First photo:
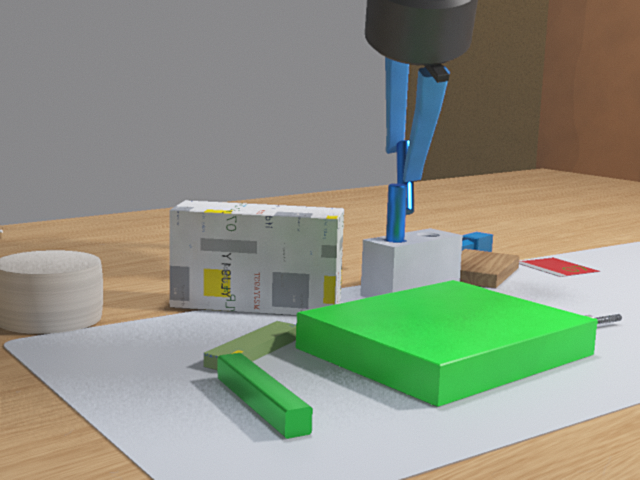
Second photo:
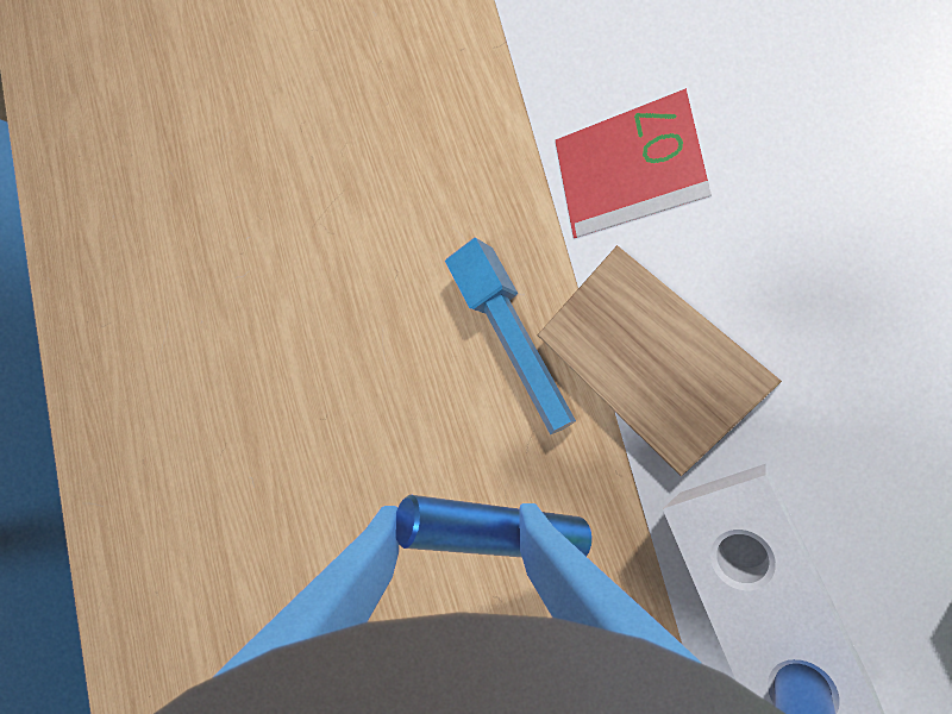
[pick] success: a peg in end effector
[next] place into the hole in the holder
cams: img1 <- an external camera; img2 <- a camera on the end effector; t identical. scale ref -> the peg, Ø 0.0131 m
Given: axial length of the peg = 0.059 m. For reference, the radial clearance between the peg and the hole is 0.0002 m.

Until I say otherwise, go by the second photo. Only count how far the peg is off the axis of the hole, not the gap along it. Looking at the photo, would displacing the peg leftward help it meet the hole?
No
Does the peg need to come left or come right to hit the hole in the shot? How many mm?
Right, 44.4 mm
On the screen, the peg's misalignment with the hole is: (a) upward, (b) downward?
(a) upward
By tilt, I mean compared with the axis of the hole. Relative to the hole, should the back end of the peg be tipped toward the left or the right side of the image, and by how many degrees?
Toward the right side, 31 degrees
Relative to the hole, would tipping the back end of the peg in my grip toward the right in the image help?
Yes
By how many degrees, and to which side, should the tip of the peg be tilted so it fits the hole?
31° to the left
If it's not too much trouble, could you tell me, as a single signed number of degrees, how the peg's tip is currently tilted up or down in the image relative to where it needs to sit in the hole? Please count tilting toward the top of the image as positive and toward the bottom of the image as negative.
-11°
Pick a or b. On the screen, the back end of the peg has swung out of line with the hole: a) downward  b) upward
b
